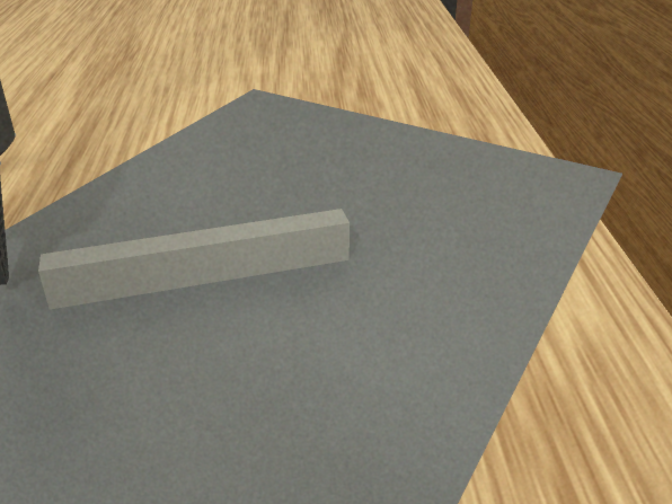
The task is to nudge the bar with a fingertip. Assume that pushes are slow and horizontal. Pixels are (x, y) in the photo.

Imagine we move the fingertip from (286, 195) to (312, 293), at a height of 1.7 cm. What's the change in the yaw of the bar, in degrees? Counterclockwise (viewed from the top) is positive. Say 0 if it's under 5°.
-36
